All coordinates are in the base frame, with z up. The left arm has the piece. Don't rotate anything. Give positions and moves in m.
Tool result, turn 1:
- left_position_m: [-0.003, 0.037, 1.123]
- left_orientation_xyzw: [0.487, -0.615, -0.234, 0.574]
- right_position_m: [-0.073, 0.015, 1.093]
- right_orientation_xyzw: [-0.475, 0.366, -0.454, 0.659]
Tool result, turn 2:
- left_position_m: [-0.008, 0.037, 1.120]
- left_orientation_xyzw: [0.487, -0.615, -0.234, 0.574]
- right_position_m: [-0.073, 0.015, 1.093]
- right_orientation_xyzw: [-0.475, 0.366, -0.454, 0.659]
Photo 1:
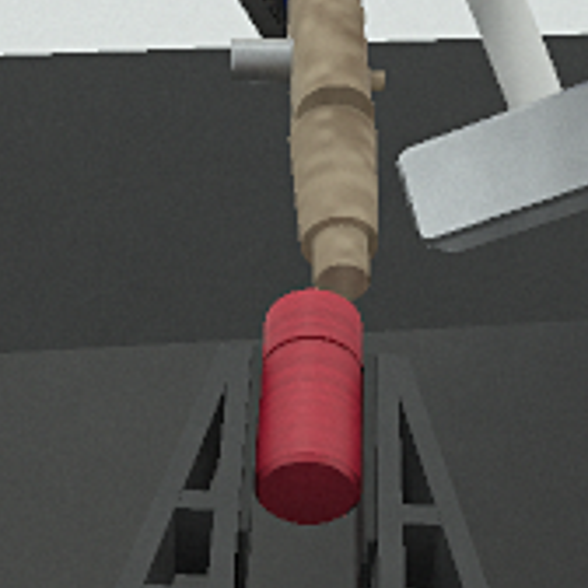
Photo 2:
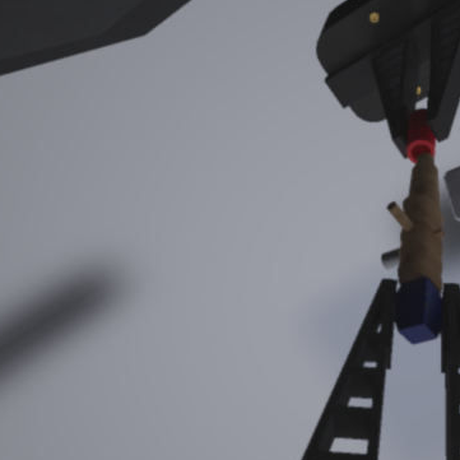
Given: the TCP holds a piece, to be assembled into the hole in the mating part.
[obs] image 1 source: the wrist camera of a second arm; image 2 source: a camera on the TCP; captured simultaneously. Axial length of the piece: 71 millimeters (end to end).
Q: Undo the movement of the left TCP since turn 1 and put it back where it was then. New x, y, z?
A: [-0.003, 0.037, 1.123]
